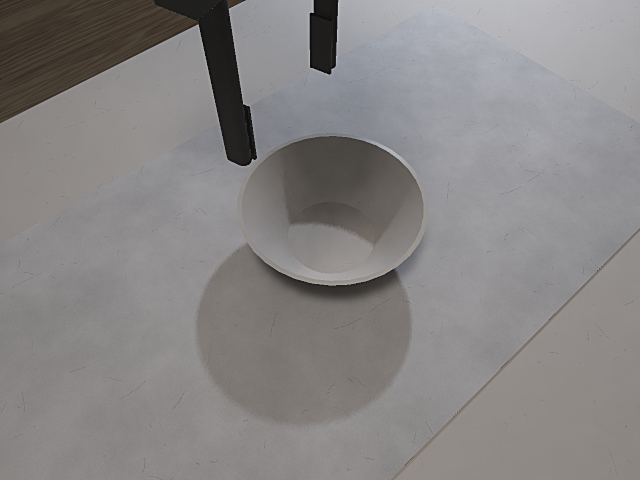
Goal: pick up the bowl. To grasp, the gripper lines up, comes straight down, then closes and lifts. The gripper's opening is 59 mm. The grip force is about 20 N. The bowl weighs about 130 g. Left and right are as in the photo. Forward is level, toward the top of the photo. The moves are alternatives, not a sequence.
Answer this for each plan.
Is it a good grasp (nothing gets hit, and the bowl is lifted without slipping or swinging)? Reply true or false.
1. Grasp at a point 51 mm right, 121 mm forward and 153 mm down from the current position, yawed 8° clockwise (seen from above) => false
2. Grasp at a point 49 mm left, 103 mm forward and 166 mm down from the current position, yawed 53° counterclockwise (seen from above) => false
